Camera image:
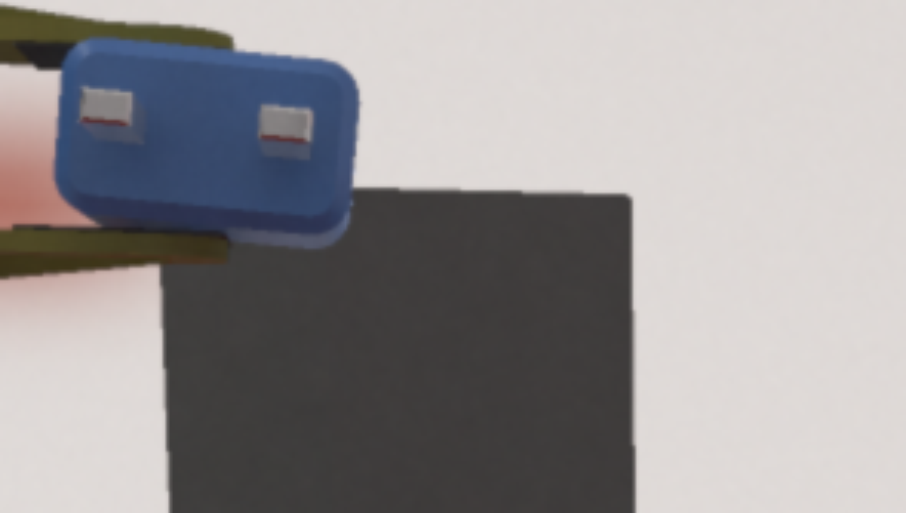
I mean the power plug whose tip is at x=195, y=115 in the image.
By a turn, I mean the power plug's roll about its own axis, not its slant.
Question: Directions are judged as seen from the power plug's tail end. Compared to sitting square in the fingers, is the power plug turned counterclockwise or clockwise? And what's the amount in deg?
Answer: 4 deg counterclockwise

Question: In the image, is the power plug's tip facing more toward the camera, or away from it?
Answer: toward

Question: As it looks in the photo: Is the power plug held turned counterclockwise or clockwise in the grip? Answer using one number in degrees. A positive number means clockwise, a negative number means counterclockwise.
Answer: 4

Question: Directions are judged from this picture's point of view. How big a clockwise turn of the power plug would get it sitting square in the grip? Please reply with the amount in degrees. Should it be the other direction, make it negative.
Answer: -4
